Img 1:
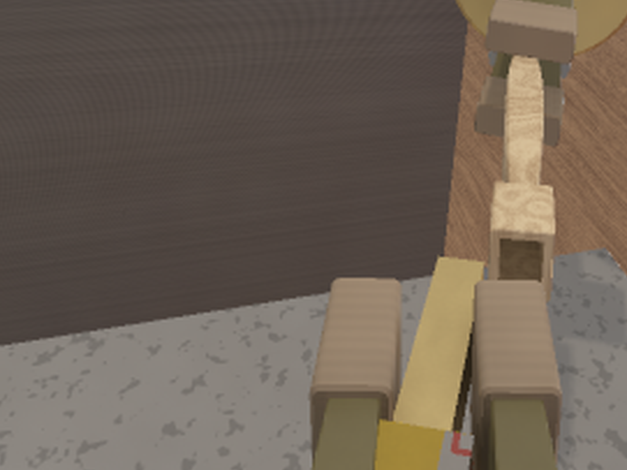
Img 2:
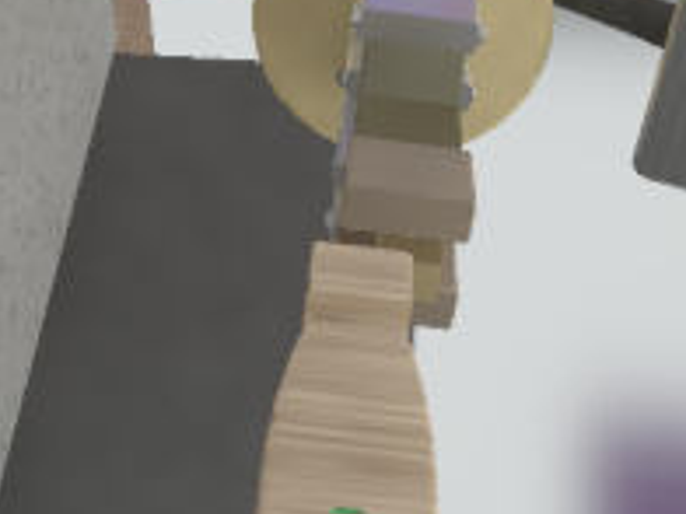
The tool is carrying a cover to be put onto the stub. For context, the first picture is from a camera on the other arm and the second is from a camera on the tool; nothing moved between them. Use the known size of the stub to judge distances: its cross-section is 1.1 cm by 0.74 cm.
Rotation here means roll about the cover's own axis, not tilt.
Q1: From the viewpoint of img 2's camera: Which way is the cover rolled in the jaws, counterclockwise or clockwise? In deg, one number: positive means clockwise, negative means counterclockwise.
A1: 4

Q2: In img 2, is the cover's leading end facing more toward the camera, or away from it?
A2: Away
